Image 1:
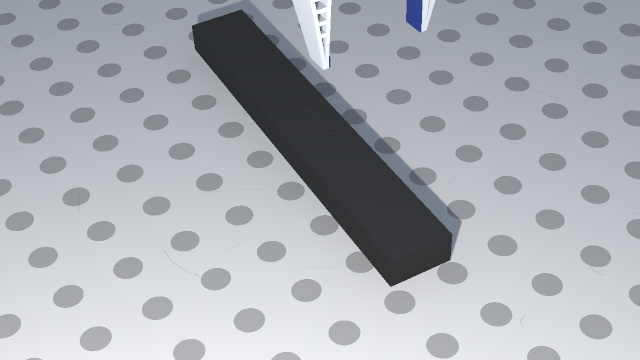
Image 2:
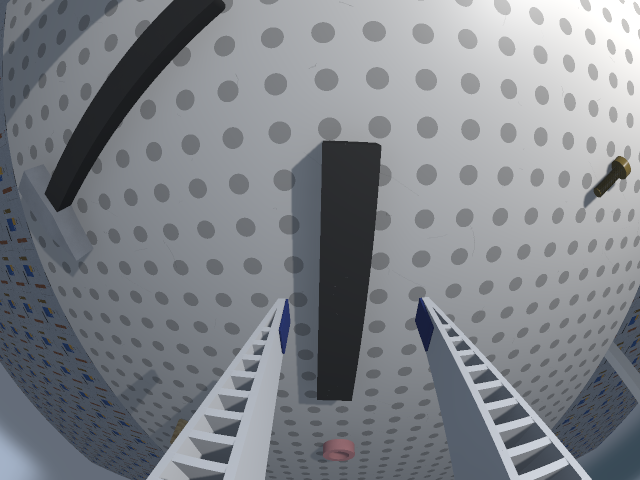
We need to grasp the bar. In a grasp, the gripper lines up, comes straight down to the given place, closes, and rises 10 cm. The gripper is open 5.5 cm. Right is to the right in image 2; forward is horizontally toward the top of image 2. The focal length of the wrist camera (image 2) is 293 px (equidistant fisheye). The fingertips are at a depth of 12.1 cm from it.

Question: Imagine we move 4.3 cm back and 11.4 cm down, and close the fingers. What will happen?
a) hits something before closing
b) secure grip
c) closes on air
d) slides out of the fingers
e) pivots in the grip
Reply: b

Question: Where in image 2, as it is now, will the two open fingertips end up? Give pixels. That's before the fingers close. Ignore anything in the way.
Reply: (309, 267) and (374, 267)

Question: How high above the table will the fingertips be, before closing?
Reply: 0.6 cm
